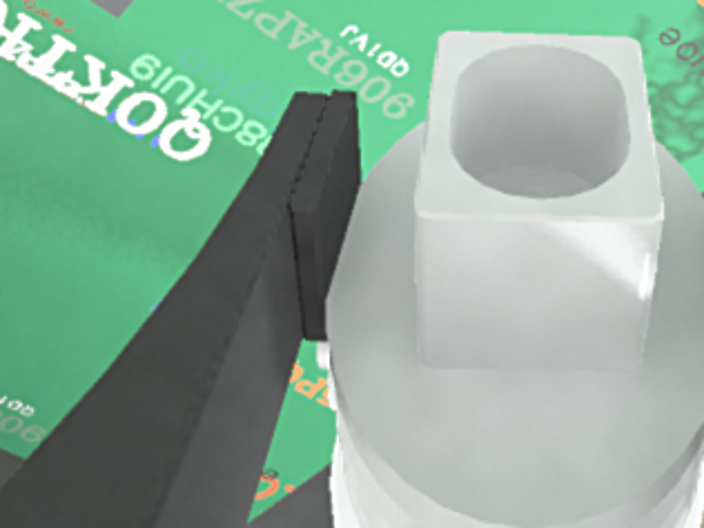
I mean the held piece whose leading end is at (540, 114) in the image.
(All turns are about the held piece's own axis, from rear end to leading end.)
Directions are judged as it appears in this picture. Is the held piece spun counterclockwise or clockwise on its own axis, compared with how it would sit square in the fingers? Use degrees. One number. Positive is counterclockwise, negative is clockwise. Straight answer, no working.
3
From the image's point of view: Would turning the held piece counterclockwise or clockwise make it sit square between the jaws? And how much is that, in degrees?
3° clockwise
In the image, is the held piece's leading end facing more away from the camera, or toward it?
Toward
